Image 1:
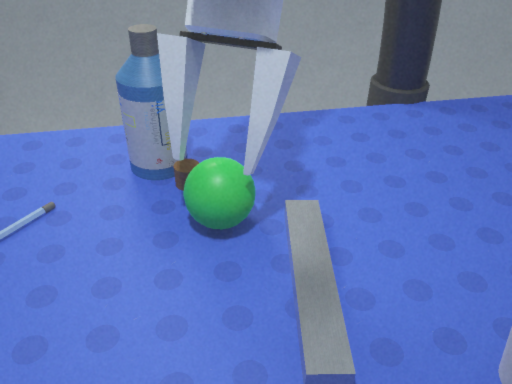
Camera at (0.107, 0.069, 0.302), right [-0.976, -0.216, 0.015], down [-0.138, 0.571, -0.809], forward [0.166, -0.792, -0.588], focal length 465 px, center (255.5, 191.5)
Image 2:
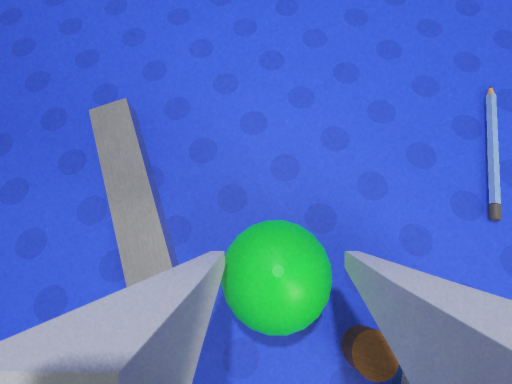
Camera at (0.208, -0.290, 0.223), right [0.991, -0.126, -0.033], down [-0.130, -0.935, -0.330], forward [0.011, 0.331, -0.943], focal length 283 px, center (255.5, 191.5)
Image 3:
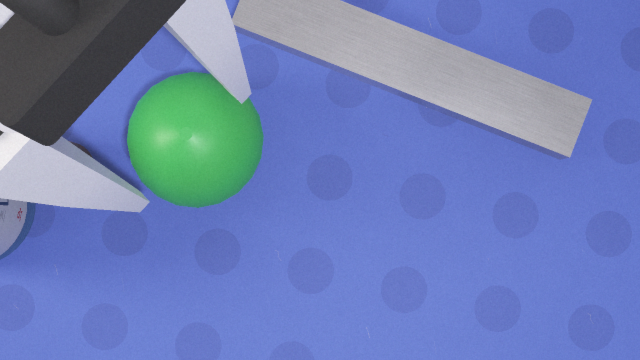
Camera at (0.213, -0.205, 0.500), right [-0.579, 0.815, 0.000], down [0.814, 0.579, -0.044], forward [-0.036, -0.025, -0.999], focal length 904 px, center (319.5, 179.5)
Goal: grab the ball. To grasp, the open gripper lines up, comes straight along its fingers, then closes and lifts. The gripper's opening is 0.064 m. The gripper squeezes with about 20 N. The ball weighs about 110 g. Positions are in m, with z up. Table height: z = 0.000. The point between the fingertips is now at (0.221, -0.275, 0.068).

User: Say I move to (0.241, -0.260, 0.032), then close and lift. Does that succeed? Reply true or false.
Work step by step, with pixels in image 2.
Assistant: Open fingertips: (259, 238) and (354, 238)
Their height above the table: 0.032 m
Way in: a finger hits the ball at (257, 264).
Answer: false

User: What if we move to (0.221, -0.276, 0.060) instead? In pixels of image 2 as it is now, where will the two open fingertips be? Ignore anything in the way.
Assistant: (226, 261) and (341, 262)

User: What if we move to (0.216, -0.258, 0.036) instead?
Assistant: (222, 238) and (319, 238)

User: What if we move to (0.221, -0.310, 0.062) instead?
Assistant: (232, 328) and (357, 329)

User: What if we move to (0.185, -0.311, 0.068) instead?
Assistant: (159, 342) and (289, 344)

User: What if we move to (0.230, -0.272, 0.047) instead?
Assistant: (244, 254) and (349, 254)

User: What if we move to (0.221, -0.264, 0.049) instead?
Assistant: (227, 243) and (332, 243)

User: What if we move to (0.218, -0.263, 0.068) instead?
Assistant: (218, 236) and (335, 236)
